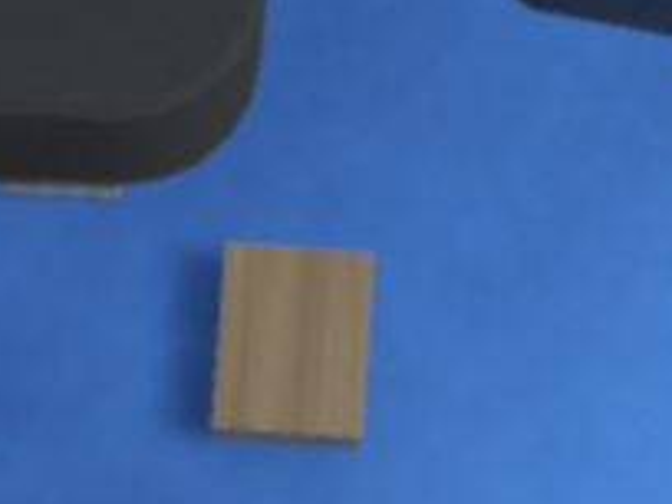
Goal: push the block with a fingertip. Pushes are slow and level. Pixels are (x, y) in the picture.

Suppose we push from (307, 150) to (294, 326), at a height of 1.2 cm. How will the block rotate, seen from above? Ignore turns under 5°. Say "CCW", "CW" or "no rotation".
no rotation

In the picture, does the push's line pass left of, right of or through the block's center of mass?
Through it

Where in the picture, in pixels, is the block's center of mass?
(291, 347)
